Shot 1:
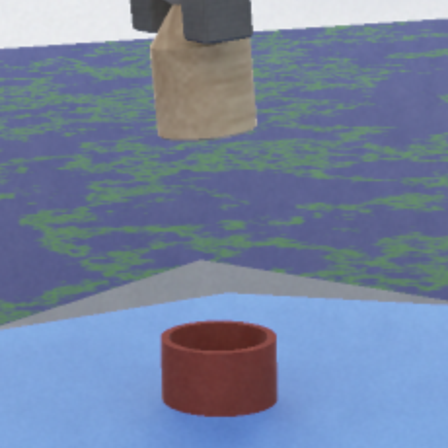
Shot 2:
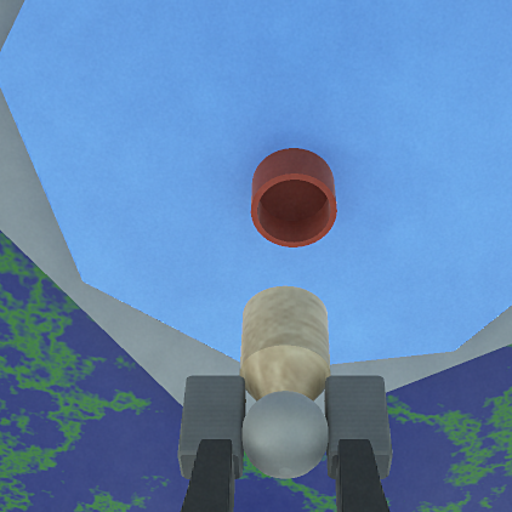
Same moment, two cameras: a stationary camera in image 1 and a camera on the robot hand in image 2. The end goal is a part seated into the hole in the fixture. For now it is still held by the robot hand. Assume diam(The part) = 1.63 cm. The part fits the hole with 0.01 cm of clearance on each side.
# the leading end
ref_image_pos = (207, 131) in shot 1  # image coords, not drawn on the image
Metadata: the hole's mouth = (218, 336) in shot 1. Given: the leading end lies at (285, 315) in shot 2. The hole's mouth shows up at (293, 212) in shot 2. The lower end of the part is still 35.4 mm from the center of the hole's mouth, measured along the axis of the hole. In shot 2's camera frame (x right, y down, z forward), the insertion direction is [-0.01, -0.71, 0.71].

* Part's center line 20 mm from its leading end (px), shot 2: (285, 396)
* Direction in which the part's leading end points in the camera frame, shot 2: [0.00, -0.75, 0.66]
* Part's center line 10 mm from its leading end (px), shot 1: (202, 73)
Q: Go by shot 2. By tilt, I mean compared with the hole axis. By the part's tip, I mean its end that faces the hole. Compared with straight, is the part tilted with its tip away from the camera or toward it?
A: It's tilted with its tip toward the camera.
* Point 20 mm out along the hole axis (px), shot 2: (295, 265)
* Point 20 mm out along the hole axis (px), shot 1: (215, 223)
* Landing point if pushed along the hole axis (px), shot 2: (283, 213)
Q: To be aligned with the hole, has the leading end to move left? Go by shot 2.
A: No
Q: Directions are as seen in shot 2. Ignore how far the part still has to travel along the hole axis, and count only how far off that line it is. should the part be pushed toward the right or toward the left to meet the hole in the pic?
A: toward the right
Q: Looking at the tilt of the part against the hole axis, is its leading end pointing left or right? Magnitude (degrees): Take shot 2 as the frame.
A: 1° right
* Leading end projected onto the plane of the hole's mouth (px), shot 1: (211, 333)
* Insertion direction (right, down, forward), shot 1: [0.08, 0.97, 0.23]
